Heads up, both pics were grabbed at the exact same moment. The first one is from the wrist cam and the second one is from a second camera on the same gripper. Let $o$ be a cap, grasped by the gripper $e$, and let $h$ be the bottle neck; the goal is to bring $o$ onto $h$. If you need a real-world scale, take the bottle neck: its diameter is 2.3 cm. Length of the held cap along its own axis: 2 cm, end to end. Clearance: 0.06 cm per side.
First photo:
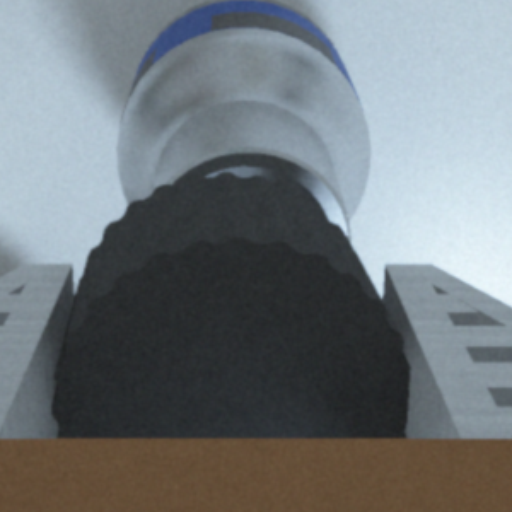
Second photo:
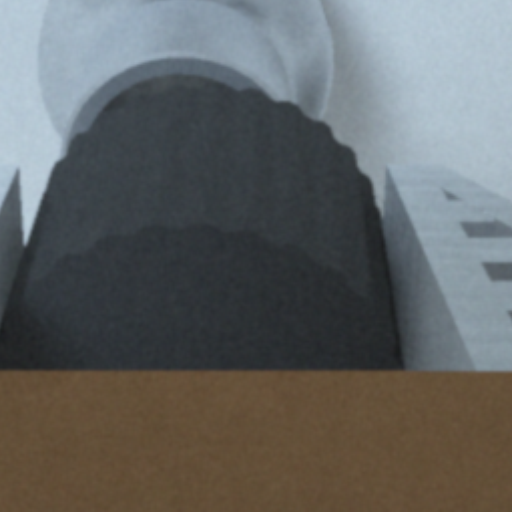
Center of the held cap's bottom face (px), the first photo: (222, 314)
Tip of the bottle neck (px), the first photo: (247, 247)
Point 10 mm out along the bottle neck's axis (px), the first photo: (248, 288)
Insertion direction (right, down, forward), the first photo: [0.00, -0.41, 0.91]
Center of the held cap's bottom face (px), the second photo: (209, 237)
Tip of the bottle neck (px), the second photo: (181, 168)
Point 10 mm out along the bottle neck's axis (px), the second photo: (179, 216)
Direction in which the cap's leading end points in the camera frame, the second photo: [0.05, -0.48, 0.88]
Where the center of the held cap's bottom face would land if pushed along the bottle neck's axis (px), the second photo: (208, 164)
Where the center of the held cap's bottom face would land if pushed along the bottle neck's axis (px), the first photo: (223, 250)

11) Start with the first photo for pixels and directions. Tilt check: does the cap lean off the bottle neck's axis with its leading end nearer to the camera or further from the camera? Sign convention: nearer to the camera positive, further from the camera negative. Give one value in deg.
-6

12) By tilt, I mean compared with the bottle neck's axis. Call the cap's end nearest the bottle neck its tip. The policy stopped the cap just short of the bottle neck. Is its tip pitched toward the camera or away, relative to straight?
Its tip is pitched away from the camera.

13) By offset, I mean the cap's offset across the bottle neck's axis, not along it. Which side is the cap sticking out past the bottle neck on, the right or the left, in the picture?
left

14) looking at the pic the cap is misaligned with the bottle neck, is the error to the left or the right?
to the left

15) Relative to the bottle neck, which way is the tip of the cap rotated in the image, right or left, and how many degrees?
Left, 3 degrees

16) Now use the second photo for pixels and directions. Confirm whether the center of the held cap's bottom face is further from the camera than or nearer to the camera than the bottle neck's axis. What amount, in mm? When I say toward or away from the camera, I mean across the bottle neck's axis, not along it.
0.4 mm nearer
